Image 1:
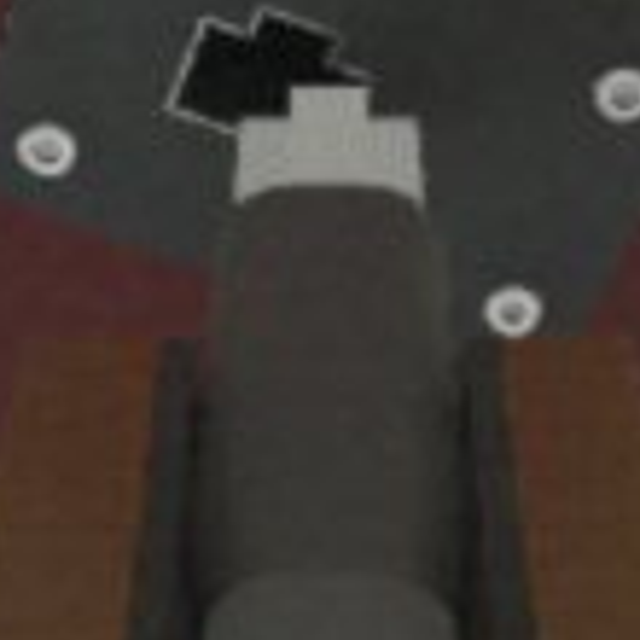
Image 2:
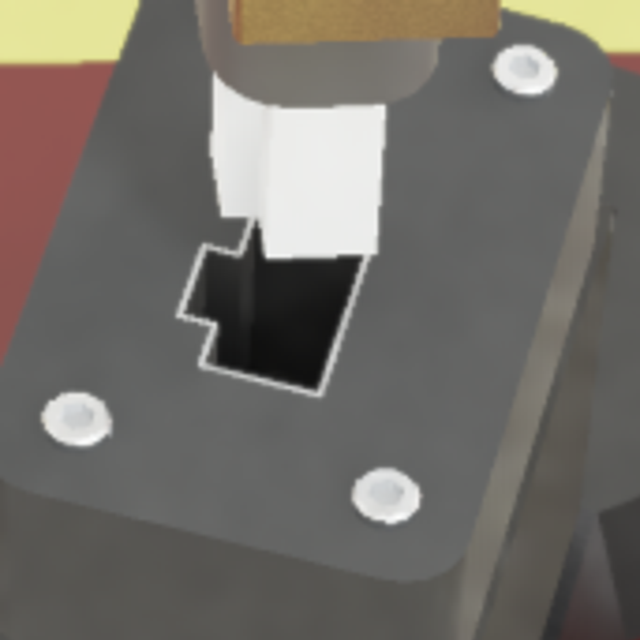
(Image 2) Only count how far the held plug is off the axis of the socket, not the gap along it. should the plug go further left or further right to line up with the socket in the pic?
further left
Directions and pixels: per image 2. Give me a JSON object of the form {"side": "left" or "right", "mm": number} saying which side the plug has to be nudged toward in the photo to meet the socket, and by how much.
{"side": "left", "mm": 1.0}
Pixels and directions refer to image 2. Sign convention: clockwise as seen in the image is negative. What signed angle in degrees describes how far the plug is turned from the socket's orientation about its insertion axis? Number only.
22
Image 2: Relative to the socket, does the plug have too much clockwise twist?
No.
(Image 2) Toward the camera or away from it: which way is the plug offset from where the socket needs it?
Away
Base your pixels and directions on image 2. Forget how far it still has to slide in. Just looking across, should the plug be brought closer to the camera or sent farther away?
closer
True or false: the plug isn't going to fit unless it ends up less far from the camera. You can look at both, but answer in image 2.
True
